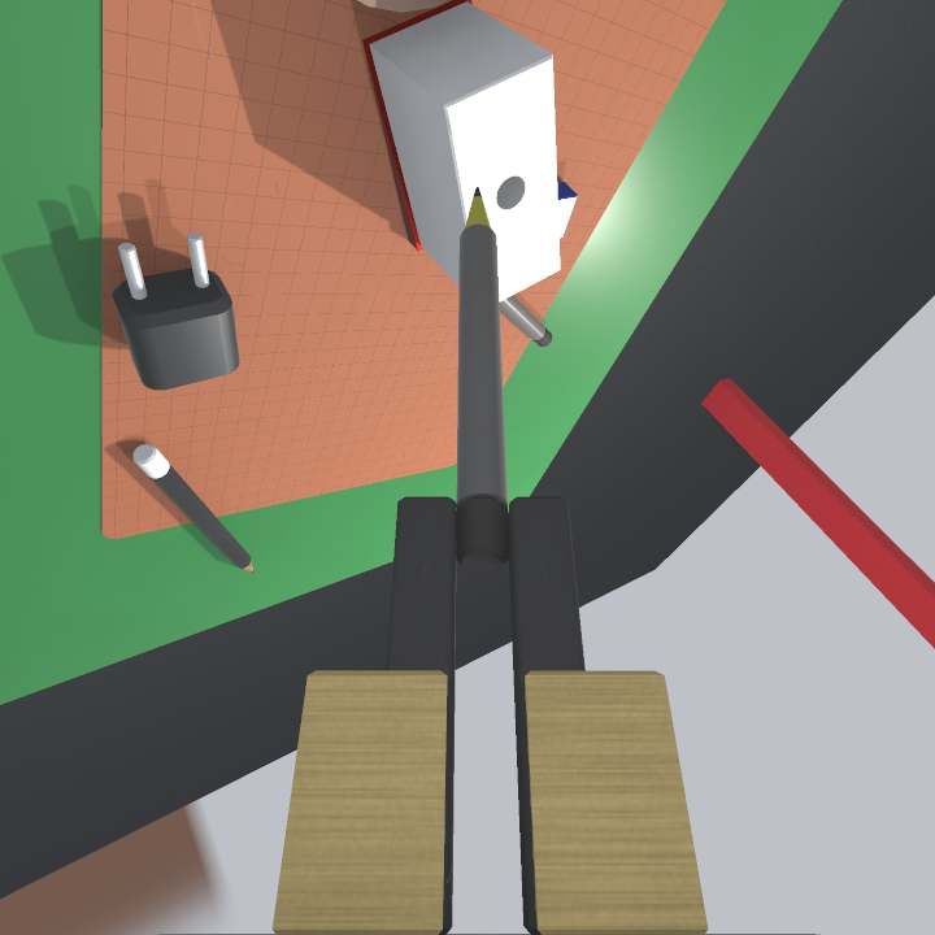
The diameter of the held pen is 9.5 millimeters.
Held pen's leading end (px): (477, 188)
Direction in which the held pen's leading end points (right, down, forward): [0.00, -0.83, 0.56]
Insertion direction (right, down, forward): [-0.49, -0.69, 0.53]
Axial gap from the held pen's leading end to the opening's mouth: 8.3 mm
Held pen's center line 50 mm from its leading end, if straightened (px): (585, 286)
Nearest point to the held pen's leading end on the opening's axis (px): (525, 205)
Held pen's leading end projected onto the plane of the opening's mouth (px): (462, 175)
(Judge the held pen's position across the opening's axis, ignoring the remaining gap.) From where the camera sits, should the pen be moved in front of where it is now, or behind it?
behind
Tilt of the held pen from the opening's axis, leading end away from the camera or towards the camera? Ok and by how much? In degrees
Away, 19.1°
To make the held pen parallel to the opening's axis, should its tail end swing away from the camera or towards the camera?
Away
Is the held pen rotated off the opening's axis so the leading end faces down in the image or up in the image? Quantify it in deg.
Up, 23.4°
